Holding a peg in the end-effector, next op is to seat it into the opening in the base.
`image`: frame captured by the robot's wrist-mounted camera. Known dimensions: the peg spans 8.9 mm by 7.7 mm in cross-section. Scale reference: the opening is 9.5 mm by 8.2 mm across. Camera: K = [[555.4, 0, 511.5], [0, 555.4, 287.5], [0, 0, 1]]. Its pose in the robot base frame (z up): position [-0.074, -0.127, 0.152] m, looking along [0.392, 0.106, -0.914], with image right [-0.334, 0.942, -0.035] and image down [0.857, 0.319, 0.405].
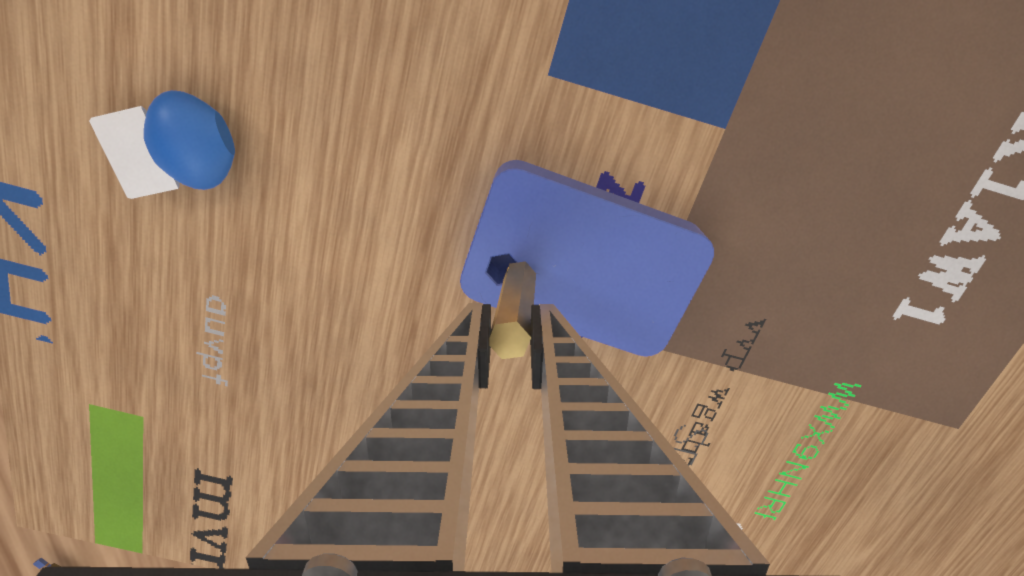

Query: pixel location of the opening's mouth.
(503,269)

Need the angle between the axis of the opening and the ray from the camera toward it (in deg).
22

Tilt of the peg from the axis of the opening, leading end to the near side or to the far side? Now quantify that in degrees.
5° to the far side

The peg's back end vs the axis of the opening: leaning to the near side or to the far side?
Near side

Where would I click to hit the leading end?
(520,275)

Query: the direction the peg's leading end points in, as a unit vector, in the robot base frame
[0.07, 0.06, -1.00]

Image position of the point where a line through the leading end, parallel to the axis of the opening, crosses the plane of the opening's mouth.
(520,274)

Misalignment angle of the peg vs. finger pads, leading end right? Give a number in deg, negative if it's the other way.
4

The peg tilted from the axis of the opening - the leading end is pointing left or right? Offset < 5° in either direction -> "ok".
ok

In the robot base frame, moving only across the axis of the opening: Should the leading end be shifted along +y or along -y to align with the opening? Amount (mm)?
5 mm -y

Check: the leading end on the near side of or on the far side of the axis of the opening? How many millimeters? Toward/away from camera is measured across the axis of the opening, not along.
1 mm to the far side

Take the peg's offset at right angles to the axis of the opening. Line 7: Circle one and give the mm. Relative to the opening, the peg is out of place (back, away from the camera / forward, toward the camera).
Back, away from the camera, 1 mm

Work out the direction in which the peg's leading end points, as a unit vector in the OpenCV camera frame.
[0.07, -0.33, 0.94]

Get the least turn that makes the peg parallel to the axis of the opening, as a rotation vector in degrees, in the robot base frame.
[-3, 4, 0]

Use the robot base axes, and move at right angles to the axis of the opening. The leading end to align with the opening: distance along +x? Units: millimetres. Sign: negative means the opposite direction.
0

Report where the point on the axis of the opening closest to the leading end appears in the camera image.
(503,271)

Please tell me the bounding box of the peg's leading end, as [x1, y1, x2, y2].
[504, 261, 535, 290]
